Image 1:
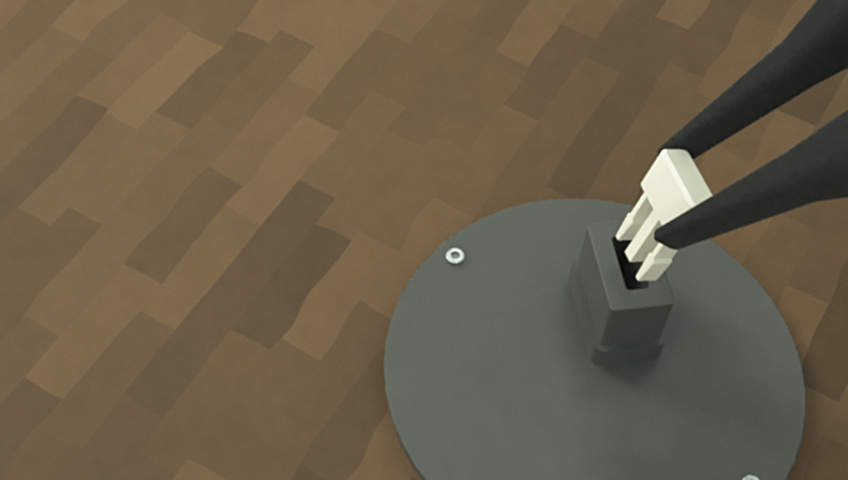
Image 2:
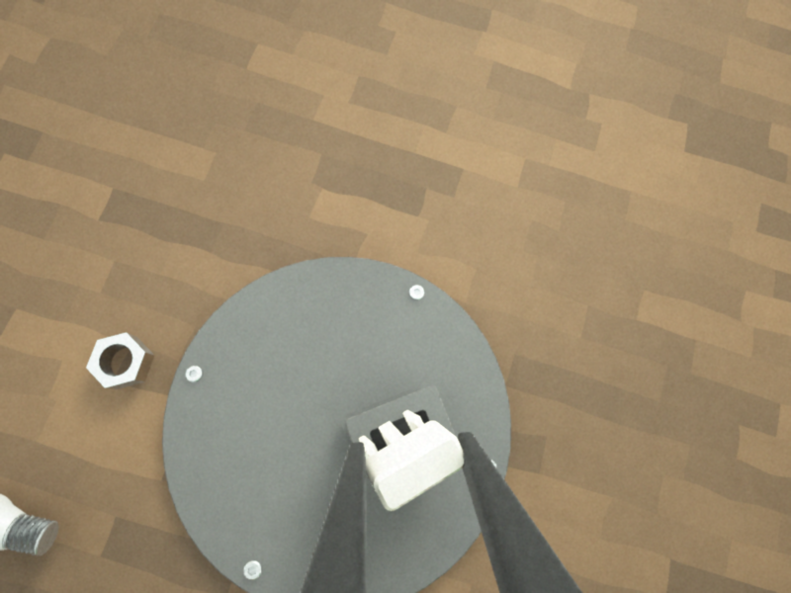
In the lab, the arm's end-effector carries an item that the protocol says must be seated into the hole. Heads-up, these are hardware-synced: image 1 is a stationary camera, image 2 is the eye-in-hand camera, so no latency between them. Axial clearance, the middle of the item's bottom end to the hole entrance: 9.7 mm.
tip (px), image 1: (636, 257)
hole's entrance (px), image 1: (630, 262)
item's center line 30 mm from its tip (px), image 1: (680, 193)
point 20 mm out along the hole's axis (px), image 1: (641, 225)
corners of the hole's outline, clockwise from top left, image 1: (610, 236), (633, 234), (650, 288), (626, 290)
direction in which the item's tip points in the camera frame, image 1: [-0.32, 0.65, 0.69]
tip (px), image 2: (388, 433)
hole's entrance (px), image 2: (401, 430)
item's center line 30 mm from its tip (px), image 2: (414, 464)
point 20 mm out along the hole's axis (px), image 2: (406, 431)
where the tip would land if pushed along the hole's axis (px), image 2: (386, 432)
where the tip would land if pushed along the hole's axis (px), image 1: (630, 274)
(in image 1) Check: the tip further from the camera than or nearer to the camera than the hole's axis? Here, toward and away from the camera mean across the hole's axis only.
nearer
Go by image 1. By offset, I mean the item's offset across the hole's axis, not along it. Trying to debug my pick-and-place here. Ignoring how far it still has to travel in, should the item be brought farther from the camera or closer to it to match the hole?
Farther
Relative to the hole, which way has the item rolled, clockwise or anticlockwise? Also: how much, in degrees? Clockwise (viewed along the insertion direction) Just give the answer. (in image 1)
anticlockwise, 7.5°
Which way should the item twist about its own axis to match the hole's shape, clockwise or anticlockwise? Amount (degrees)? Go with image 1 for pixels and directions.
clockwise, 7.5°
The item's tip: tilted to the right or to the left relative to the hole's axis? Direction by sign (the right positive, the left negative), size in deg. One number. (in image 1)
-12.8
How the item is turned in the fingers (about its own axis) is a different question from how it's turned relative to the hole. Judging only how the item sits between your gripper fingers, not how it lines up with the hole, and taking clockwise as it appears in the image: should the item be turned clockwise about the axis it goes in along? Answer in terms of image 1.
Yes
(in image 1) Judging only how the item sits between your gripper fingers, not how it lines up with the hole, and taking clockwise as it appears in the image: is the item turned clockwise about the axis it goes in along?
No
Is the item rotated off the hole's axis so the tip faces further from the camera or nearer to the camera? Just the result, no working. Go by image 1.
nearer
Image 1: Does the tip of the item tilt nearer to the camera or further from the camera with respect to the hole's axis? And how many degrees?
nearer, 12.5°
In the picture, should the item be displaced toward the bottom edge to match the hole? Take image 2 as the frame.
No
